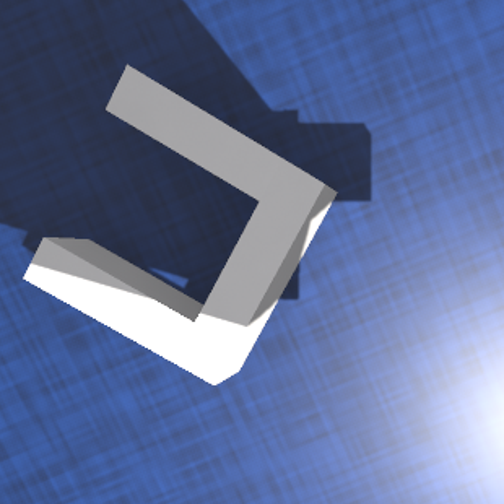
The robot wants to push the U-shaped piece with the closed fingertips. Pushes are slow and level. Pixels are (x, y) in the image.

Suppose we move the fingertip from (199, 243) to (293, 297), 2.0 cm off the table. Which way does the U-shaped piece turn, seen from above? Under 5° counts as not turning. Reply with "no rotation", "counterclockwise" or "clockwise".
no rotation

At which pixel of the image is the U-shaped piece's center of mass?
(206, 243)

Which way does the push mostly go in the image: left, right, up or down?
right
